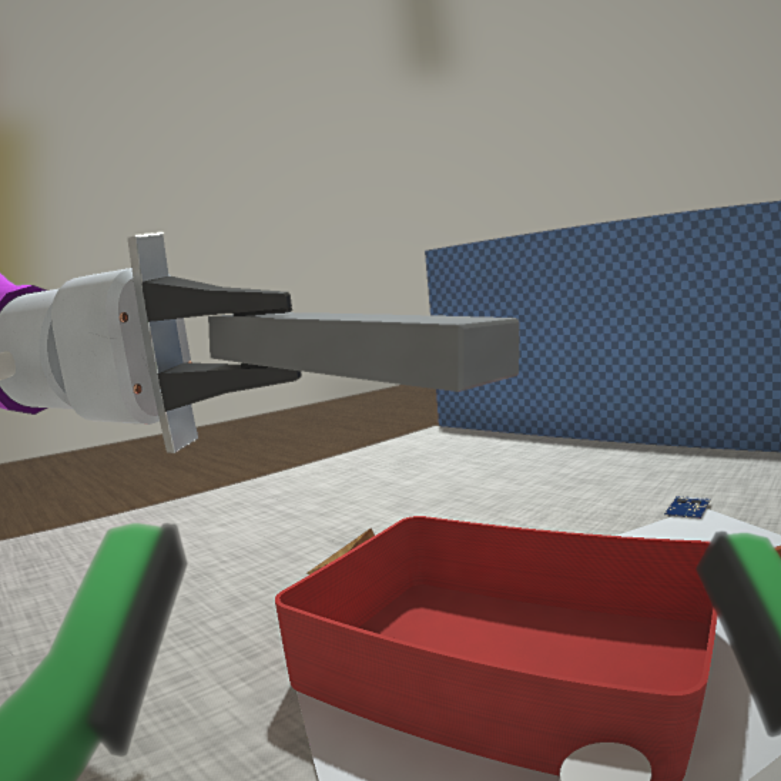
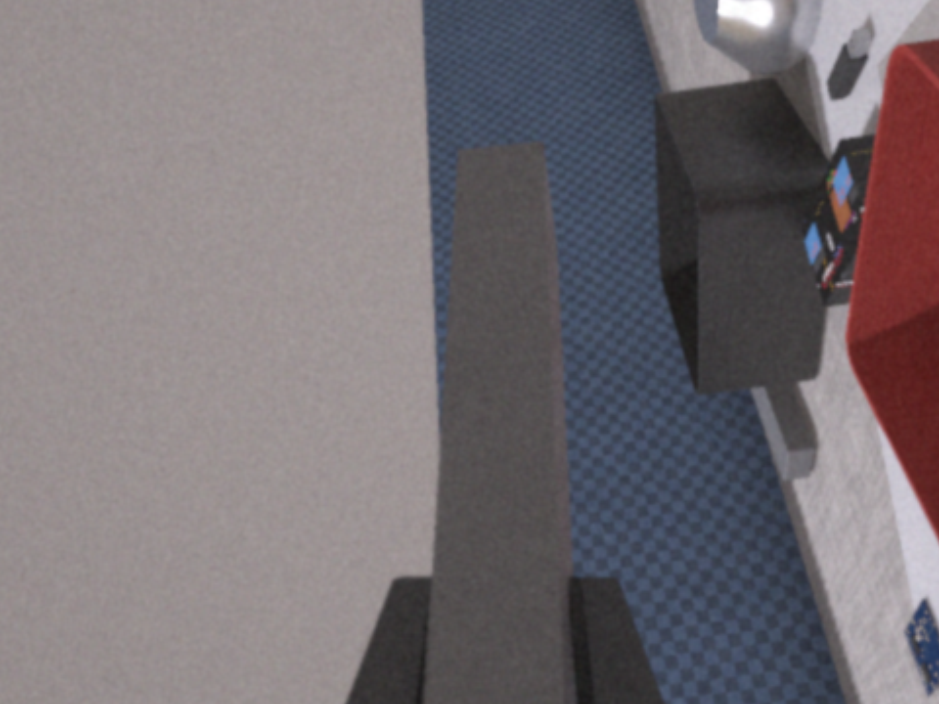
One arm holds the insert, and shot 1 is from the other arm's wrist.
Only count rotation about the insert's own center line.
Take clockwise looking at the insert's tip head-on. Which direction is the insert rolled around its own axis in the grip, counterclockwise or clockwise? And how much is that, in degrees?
clockwise, 8°
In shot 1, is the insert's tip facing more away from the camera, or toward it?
toward
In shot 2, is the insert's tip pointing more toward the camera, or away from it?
away
